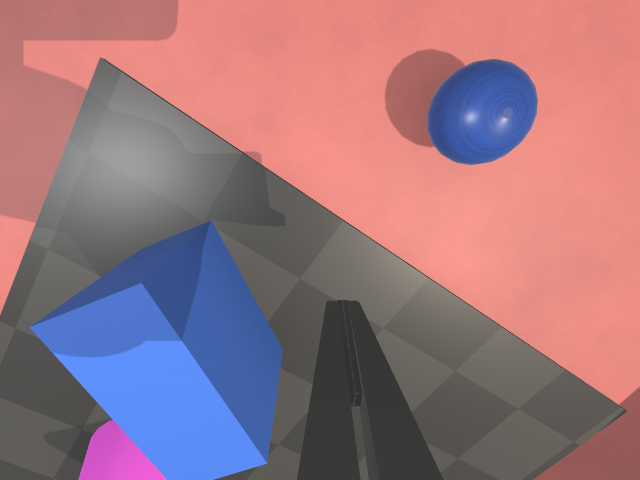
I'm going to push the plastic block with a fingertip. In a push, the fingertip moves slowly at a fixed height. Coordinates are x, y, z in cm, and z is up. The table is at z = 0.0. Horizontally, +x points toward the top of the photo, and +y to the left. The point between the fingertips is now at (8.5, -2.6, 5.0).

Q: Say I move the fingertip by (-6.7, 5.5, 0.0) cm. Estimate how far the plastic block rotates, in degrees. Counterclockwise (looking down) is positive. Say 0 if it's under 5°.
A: -35

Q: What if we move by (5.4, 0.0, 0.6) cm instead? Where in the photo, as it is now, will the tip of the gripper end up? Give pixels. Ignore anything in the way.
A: (349, 138)

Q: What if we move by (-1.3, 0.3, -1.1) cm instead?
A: (331, 318)
